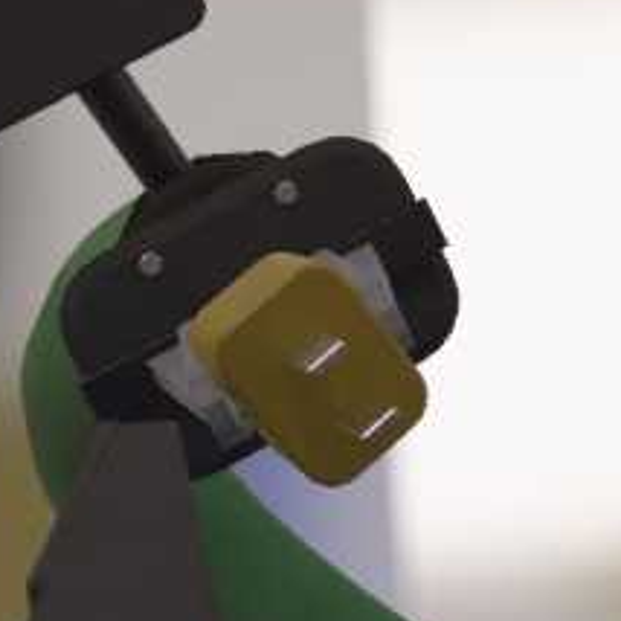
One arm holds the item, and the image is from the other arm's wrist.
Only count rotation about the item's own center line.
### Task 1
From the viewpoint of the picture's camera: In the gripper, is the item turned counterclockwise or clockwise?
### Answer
Counterclockwise
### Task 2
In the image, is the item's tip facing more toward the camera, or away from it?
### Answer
Toward
